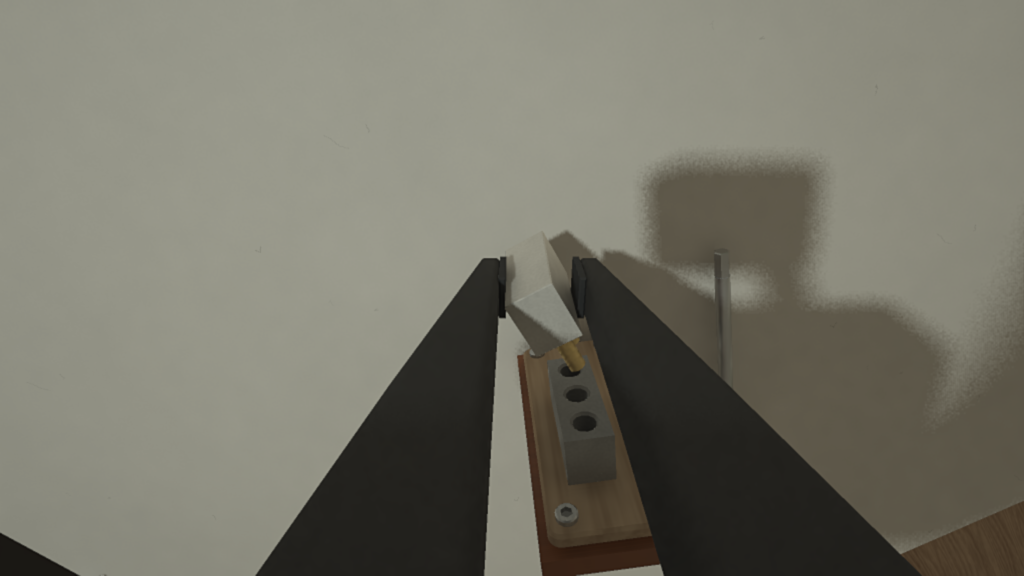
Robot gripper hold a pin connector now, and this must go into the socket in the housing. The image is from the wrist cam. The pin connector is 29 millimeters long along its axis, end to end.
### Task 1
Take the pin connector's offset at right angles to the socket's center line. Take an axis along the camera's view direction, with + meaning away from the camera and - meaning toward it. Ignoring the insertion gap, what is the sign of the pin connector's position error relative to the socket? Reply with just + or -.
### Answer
+
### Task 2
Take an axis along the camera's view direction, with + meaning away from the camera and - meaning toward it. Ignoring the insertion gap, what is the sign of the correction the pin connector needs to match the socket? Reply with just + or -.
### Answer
-
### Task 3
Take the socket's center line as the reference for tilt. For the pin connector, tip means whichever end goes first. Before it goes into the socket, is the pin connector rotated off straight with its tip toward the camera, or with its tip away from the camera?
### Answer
It's rotated with its tip away from the camera.
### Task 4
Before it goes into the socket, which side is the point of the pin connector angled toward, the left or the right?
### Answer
It's angled toward the right.
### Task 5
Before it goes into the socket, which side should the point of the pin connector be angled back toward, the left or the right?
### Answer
It should be angled back toward the left.
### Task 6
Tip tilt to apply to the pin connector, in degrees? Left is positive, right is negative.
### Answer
+23°
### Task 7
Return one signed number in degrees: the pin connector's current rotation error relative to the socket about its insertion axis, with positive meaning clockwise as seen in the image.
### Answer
3
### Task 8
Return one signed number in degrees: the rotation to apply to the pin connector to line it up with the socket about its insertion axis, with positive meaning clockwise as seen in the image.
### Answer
-3
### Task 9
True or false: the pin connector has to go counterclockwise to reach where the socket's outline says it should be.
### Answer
True.
